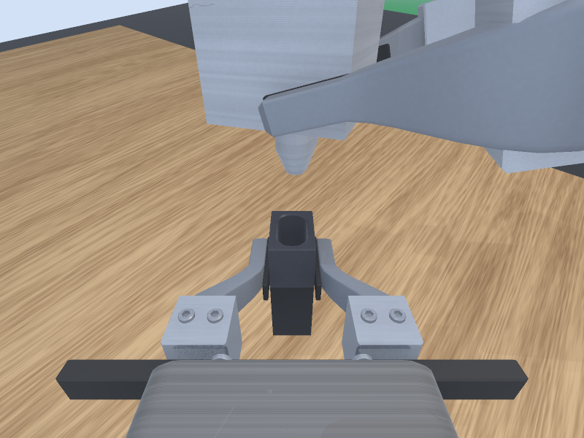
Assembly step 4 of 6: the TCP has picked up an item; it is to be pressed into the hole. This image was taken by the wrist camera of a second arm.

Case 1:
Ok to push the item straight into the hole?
Not yet. Swing the item's tail end 3° nearer to the camera, pivoting on its tip. Twist it 21° anticlockwise, as seen from its tail end. Shift the item 2 mm to the left. Then guide it straight in.

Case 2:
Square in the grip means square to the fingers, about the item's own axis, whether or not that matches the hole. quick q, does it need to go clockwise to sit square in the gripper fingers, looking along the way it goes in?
no

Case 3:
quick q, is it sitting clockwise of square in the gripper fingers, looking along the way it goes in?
yes

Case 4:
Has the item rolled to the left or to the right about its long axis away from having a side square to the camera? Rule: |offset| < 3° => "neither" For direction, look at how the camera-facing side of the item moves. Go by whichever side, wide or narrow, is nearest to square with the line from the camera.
left
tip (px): (297, 168)
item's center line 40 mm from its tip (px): (298, 28)
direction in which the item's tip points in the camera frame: [0.00, 0.83, 0.55]
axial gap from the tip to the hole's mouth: 25 mm
